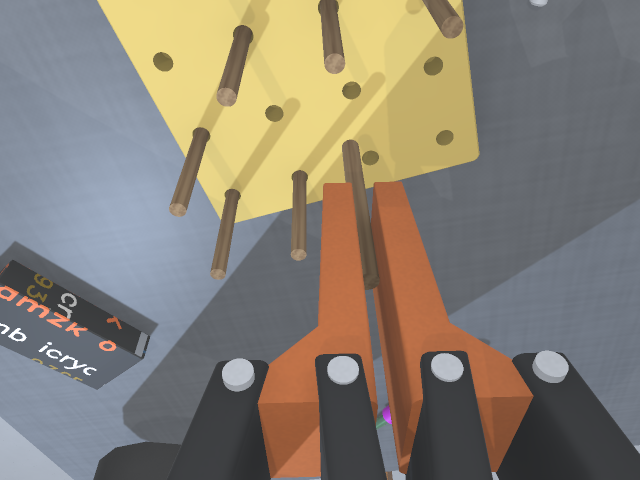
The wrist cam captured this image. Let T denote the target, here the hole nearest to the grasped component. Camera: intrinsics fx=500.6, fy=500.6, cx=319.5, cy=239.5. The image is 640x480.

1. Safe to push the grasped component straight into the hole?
No. Move the grasped component 3.0 mm right and 2.2 mm towards the camera. Then slide it straight in.
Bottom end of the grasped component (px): [350, 147]
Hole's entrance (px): [351, 90]
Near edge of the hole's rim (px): [350, 81]
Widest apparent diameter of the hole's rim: 19 px
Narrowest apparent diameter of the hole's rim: 18 px
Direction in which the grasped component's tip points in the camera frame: [-0.02, -0.66, 0.75]
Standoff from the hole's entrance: 33.0 mm
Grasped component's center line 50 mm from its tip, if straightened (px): [365, 263]
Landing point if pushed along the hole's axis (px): [343, 98]
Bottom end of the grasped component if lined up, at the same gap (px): [359, 138]
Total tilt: 0°
